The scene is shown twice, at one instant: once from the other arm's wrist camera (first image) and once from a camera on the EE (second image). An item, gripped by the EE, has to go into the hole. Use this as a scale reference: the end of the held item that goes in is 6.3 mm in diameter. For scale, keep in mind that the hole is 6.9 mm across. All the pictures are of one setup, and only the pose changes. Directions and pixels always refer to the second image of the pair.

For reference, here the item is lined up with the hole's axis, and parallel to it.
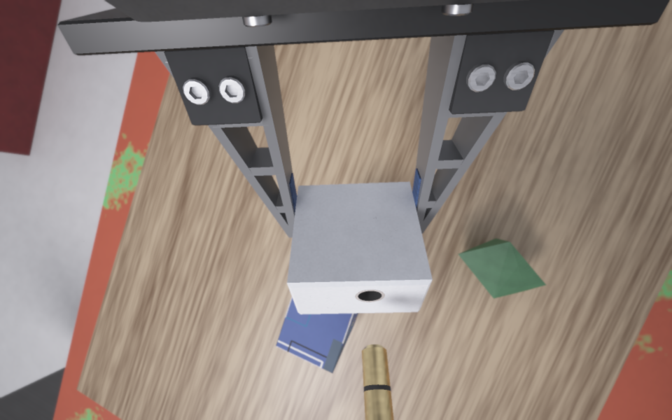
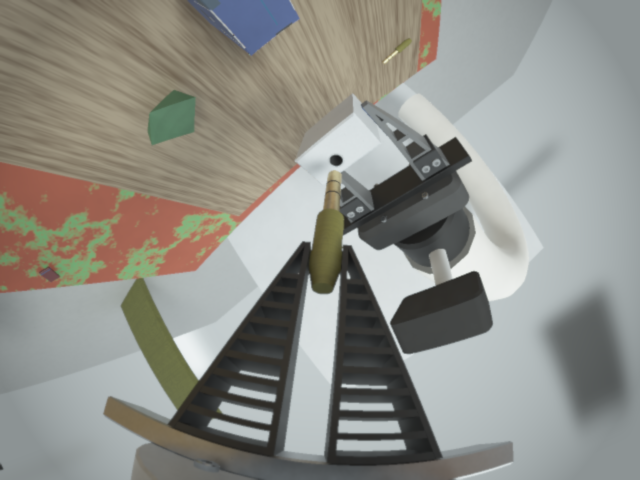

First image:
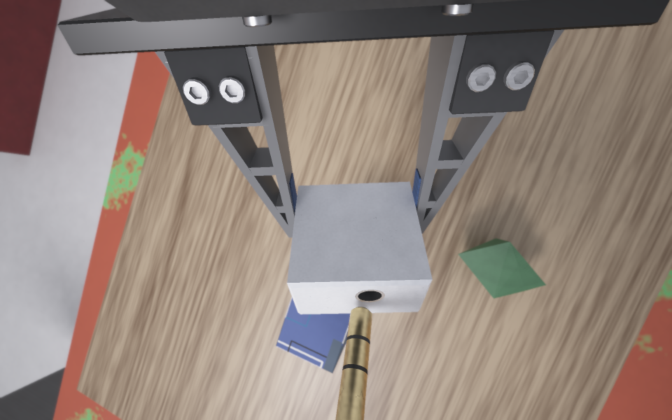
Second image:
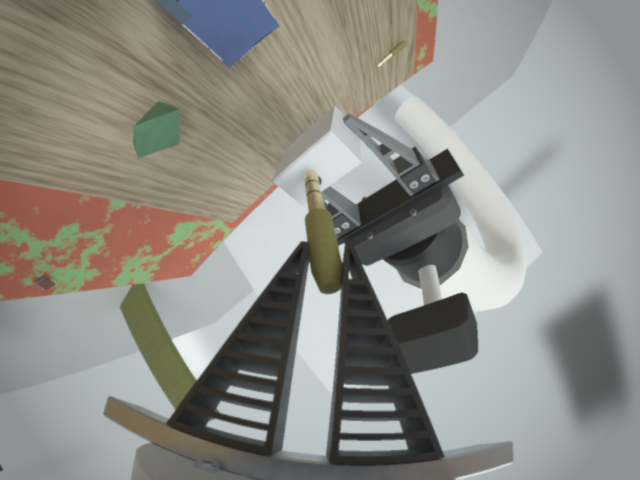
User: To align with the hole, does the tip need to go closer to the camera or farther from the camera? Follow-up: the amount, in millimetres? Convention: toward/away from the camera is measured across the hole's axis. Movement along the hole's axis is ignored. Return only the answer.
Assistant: farther, 4.5 mm

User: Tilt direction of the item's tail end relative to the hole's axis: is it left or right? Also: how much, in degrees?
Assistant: right, 12°

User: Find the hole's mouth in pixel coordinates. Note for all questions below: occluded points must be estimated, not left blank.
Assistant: [314, 180]

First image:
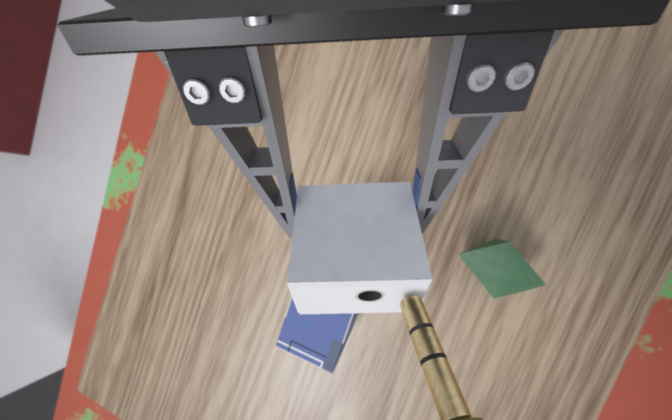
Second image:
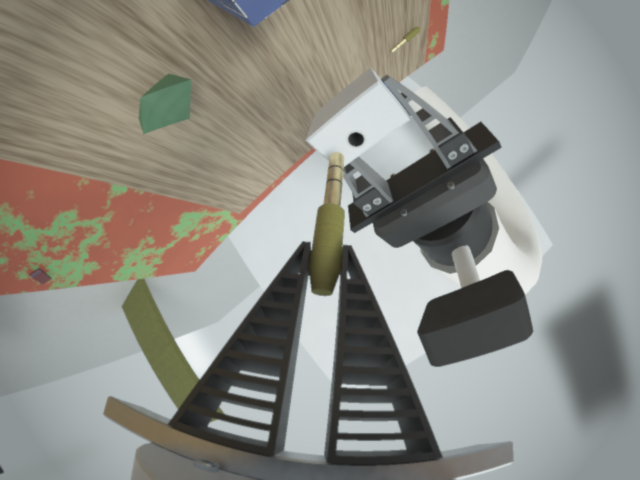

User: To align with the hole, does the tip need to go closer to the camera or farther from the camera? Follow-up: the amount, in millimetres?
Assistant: closer, 7.7 mm

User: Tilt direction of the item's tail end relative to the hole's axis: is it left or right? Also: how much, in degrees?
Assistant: left, 1°

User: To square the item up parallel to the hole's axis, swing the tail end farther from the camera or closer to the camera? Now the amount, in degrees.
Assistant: closer, 13°

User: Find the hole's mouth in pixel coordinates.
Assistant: [356, 139]

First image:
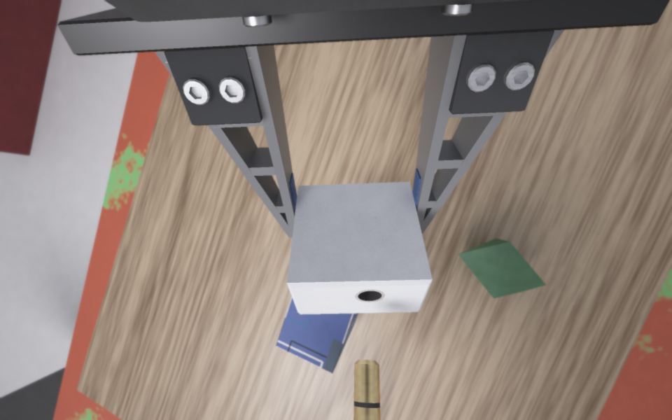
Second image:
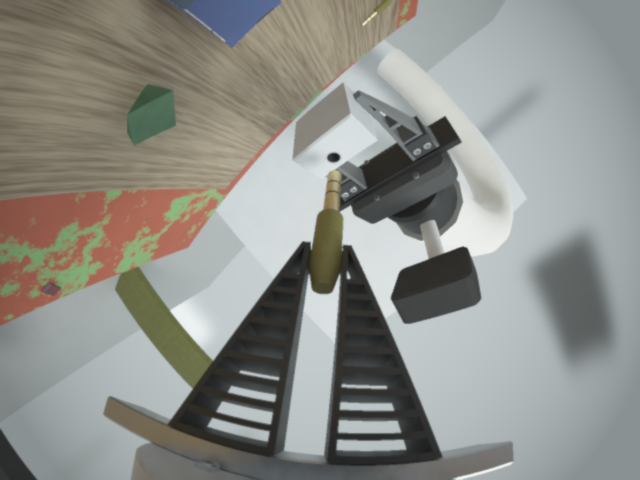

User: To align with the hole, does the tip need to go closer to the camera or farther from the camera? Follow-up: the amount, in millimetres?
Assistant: farther, 3.2 mm

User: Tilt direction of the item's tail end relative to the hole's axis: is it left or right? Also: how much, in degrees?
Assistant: left, 5°

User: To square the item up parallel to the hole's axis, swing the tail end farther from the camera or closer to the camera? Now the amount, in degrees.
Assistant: farther, 12°

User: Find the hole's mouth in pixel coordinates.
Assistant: [333, 157]

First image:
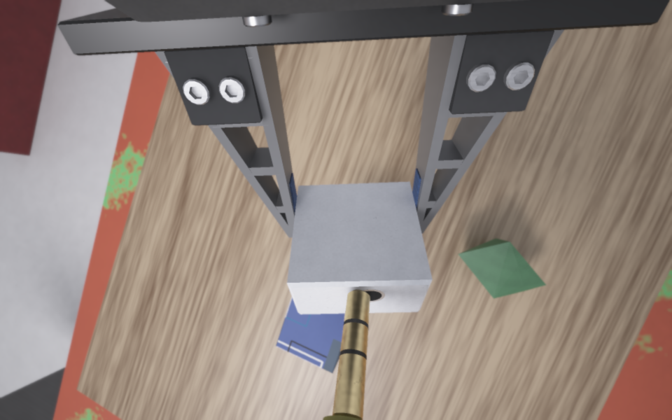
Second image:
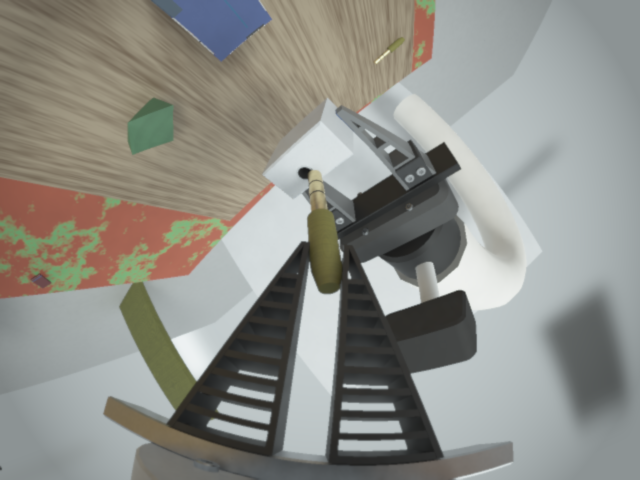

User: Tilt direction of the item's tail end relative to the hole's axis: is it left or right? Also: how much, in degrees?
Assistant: right, 10°

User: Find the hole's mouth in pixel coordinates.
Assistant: [305, 173]
